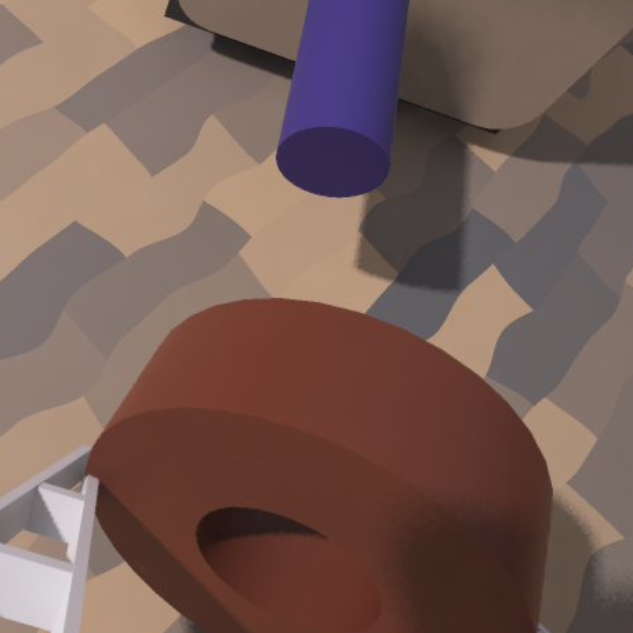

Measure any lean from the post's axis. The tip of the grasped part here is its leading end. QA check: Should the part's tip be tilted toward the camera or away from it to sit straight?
The tip should be tilted 19° toward the camera.
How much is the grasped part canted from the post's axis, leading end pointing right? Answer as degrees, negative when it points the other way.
+11
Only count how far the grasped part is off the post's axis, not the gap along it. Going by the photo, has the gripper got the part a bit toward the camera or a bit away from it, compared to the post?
A bit away from the camera, 3.4 mm.
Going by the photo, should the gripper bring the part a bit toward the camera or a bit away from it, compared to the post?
A bit toward the camera, 3.4 mm.
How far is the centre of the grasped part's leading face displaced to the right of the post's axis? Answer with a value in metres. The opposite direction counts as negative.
+0.0065
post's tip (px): [331, 164]
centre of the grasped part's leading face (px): [329, 453]
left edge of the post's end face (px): [275, 157]
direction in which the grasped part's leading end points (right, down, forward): [0.43, -0.58, 0.69]
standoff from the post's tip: 0.0512 m
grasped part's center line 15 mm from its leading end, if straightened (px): [315, 558]
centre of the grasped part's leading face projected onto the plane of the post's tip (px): [366, 180]
